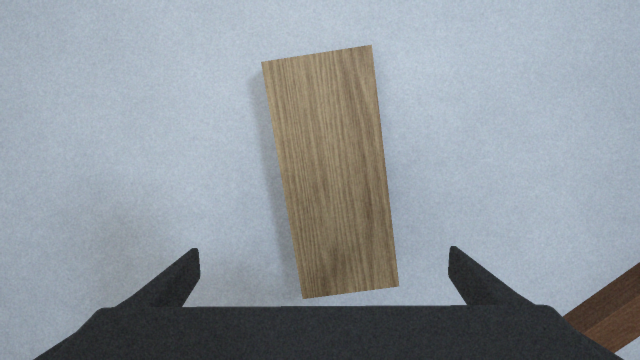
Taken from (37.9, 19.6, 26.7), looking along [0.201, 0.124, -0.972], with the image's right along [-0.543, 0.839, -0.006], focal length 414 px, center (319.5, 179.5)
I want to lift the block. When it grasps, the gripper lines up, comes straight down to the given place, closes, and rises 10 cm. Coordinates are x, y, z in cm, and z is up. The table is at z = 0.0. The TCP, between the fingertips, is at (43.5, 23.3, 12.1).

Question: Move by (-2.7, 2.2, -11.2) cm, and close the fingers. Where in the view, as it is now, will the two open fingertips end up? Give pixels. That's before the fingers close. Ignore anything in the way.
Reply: (300, 171) and (449, 170)

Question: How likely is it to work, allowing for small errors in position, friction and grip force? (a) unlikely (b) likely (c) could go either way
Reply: a
